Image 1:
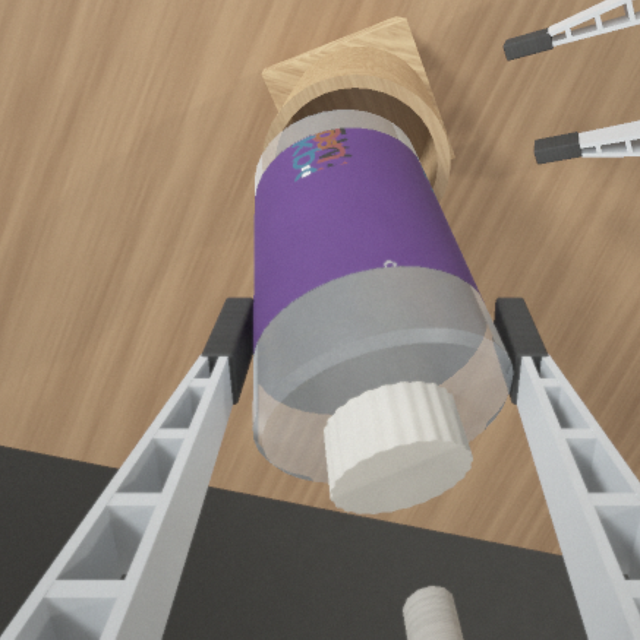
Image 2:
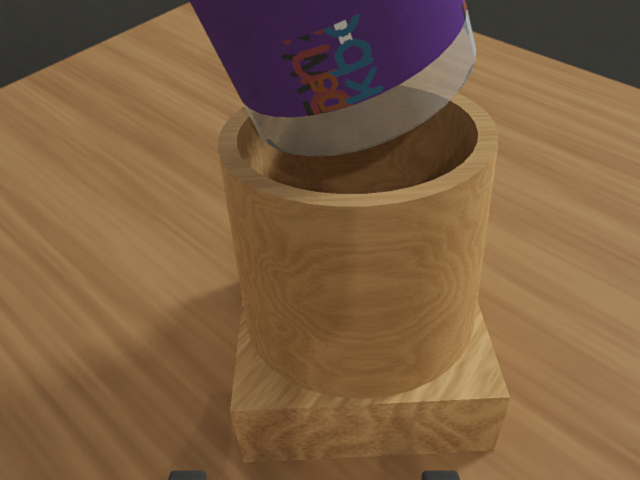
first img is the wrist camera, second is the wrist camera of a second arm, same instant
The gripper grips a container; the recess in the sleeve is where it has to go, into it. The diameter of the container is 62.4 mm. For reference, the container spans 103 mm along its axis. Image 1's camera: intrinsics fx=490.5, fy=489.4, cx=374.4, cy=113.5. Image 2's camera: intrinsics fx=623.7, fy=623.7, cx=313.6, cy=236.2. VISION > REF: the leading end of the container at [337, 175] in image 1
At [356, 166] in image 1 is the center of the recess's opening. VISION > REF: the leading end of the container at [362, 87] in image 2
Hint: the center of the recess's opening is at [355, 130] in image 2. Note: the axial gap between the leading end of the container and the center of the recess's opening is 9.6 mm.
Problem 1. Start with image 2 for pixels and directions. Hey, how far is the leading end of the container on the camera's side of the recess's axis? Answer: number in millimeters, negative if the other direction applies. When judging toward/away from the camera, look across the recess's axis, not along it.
-7
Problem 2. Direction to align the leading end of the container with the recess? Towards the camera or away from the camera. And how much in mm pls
7 mm towards
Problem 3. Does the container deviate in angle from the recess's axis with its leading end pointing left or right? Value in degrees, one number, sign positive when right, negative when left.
18
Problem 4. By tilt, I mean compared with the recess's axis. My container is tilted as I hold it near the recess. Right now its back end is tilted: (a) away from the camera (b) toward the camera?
b
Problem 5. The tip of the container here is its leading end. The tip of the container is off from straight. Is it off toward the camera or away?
away
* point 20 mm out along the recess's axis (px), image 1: [354, 187]
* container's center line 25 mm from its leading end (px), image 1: [347, 221]
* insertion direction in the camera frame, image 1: [0.00, -0.29, 0.96]
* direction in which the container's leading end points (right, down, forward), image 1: [-0.20, -0.52, 0.83]
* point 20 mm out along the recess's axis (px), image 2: [354, 59]
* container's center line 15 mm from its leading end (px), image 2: [344, 38]
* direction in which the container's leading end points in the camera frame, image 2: [0.36, 0.69, 0.63]
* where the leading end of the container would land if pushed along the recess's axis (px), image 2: [362, 119]
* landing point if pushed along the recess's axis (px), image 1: [339, 166]
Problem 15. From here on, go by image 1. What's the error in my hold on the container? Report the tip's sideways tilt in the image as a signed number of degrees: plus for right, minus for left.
-13°
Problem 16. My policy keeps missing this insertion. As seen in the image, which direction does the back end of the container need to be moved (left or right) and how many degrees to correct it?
Left, 13 degrees
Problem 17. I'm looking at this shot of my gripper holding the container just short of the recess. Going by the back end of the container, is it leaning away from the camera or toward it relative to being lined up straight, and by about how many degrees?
Away from the camera, 13°
